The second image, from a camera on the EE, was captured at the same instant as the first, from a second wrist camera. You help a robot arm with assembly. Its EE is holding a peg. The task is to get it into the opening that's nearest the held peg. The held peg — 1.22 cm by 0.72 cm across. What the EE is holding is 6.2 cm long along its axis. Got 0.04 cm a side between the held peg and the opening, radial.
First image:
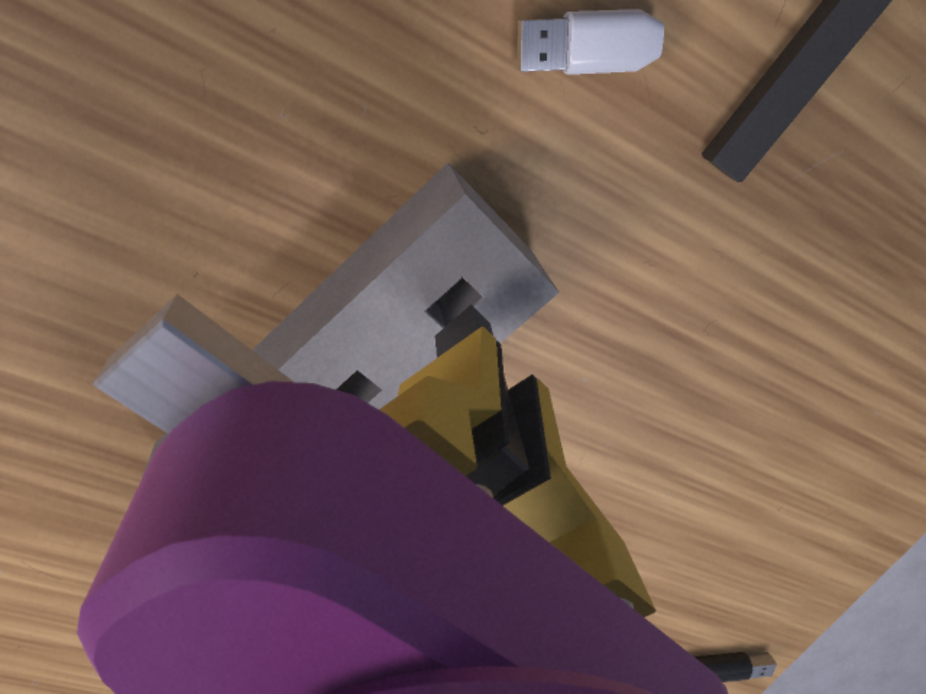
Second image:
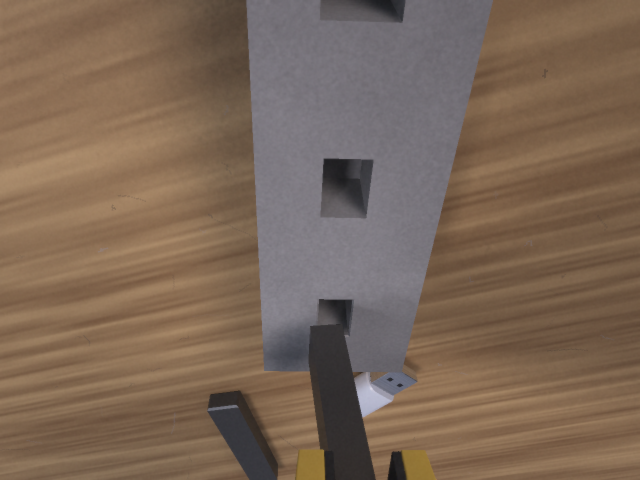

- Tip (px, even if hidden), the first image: (462, 328)
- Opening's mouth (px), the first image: (454, 304)
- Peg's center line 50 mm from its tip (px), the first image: (482, 438)
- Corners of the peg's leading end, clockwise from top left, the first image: (438, 334), (470, 306), (486, 322), (454, 349)
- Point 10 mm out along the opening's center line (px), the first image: (460, 322)
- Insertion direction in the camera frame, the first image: [-0.15, -0.47, 0.87]
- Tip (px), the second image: (324, 340)
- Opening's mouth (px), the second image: (334, 318)
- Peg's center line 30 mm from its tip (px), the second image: (346, 470)
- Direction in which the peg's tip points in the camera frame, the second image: [-0.12, -0.61, 0.78]
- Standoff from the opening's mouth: 8 mm
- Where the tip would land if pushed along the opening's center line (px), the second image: (323, 314)
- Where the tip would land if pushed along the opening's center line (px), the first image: (457, 314)
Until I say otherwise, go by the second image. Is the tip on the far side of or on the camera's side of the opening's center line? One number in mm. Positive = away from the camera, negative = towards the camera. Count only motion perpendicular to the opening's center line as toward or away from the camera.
-2
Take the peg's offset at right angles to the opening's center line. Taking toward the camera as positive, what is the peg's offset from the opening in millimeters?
2 mm
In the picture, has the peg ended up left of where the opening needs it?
Yes
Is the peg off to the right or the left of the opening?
It's off to the left.
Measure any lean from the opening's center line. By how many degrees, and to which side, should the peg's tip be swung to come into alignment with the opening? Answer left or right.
6 degrees, right
